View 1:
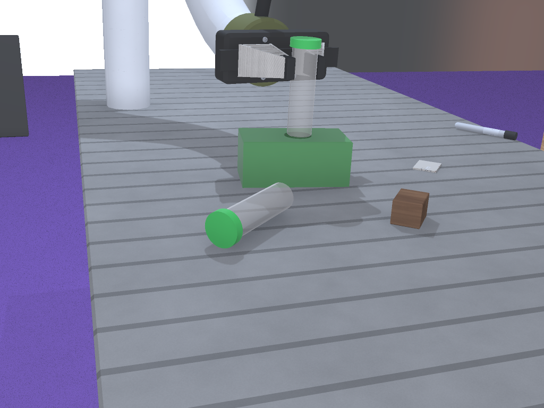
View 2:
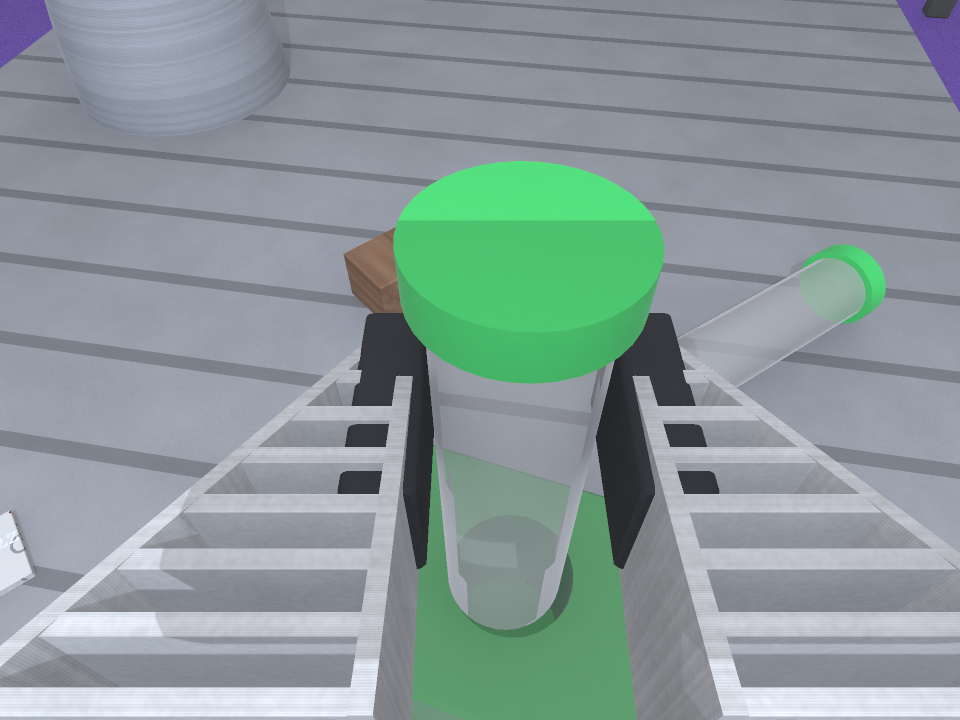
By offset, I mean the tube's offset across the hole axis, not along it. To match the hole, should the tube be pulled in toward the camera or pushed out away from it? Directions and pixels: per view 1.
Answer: Pulled in
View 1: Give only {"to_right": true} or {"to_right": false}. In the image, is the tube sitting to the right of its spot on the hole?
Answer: {"to_right": true}
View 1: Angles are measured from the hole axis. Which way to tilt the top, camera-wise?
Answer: Away from the camera.
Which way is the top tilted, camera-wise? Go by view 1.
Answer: Toward the camera.
